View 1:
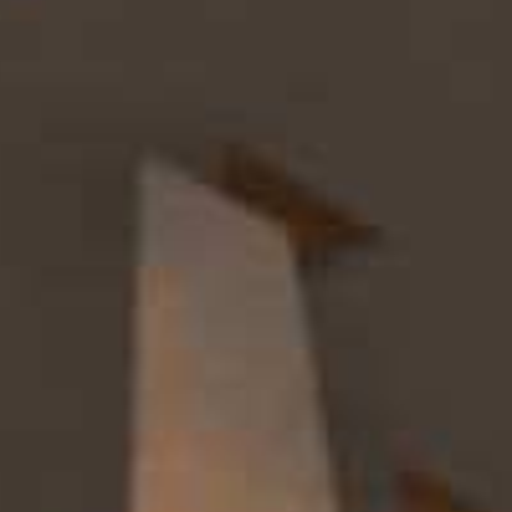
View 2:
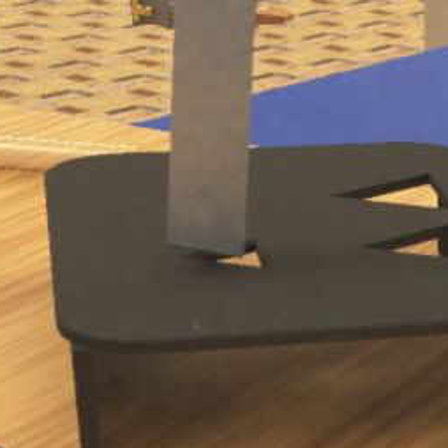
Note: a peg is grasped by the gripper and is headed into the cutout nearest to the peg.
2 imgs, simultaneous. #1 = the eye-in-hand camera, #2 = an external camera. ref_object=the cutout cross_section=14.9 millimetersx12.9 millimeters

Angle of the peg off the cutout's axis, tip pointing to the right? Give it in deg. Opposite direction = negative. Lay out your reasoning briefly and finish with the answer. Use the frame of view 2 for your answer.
Tip at x=214, y=247
30 mm back along its center line: x=222, y=66
If it were straight, that would be at x=204, y=68
The difference has a component of 17.4 px to the right
At about 6.25 px/mm, that's 17.4 / 6.25 = 2.8 mm
Its back end leans asin(2.8 / 30) = 5° that way, so its tip points to the left
Final answer: -5
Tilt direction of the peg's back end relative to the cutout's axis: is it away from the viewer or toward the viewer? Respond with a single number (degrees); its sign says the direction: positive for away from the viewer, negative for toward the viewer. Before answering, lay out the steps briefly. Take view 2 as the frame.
If it were straight, the peg would be seen about 72° from end-on
It's seen about 76° from end-on
Its back end leans 76 - 72 = 4° away from the viewer, so its tip points toward the viewer
Final answer: 4
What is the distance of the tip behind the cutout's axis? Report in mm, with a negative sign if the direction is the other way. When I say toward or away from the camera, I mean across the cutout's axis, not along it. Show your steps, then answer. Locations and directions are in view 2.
View 2: tip at x=214, y=247, cutout at x=235, y=253
View 1: tip at x=192, y=233, cutout at x=273, y=235
Let g be the gap along the axis, d the offset away from view 2's camera, and s the offset to the right in view 2
s ≈ -3.5 mm
In view 2 it looks 1.1 mm out along the axis: 0.95 g + 0.31 d = 1.1
In view 1 it looks -6.6 mm across the axis (right is positive): 0.85 d + 0.53 s = -6.6
Solving: g = 3.0 mm, d = -5.6 mm
Final answer: -5.6
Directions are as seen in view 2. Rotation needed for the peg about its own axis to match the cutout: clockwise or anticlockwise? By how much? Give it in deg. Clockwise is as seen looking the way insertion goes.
clockwise, 1°
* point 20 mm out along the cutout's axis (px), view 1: x=262, y=310
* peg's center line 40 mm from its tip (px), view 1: x=200, y=442
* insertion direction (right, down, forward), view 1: [0.07, -0.04, 1.00]
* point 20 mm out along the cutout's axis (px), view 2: x=229, y=138
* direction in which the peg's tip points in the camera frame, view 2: [-0.11, 0.92, 0.38]
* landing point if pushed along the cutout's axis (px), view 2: x=215, y=264
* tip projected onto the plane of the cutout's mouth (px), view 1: x=194, y=223
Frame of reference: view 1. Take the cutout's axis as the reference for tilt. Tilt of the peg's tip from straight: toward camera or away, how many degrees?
Toward, 2°
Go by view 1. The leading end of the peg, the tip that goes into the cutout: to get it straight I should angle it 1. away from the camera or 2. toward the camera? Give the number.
1
